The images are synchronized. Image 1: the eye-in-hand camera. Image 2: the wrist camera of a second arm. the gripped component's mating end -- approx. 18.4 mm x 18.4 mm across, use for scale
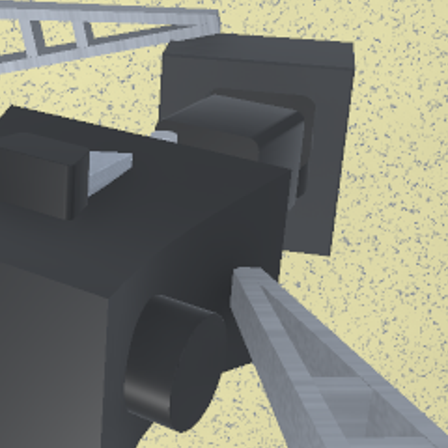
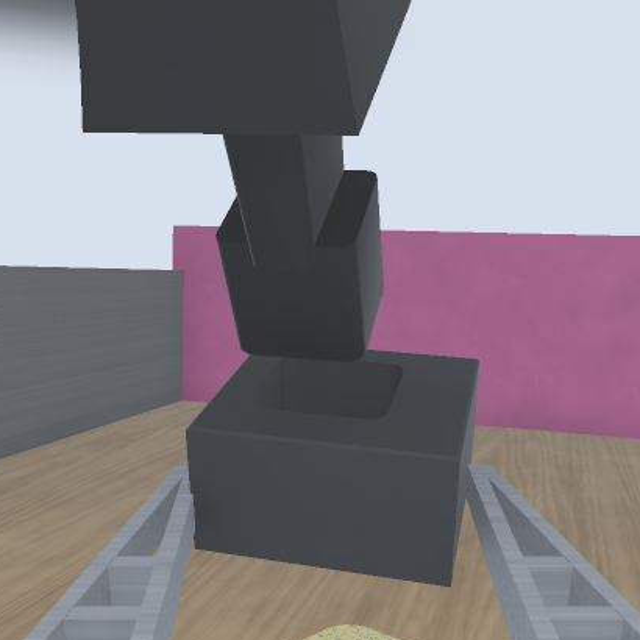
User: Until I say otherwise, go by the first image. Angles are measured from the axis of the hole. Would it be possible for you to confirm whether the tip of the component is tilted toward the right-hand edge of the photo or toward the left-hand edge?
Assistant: It is tilted toward the right-hand edge.
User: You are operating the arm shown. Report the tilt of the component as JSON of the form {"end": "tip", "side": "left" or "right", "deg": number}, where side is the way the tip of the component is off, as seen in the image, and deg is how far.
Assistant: {"end": "tip", "side": "right", "deg": 20}
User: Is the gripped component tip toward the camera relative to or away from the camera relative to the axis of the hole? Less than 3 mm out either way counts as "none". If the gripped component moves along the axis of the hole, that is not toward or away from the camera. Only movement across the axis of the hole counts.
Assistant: none
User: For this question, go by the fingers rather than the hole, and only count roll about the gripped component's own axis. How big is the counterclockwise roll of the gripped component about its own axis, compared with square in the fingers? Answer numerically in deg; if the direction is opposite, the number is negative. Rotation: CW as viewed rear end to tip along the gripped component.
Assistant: -1
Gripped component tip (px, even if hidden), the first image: (251, 150)
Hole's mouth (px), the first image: (255, 143)
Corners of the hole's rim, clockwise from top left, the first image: (204, 86), (318, 96), (305, 200), (196, 188)
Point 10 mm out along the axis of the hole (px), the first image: (251, 162)
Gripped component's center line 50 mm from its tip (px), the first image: (103, 243)
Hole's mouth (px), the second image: (329, 384)
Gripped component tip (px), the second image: (314, 319)
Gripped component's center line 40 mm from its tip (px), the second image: (277, 51)
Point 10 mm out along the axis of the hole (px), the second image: (329, 322)
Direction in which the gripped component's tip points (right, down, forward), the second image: [0.11, 0.72, 0.68]
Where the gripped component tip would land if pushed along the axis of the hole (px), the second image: (314, 383)
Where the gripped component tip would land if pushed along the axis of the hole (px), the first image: (255, 132)
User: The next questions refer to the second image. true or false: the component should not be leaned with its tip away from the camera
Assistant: true
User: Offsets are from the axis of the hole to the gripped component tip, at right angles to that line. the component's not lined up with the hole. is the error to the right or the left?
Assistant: to the left
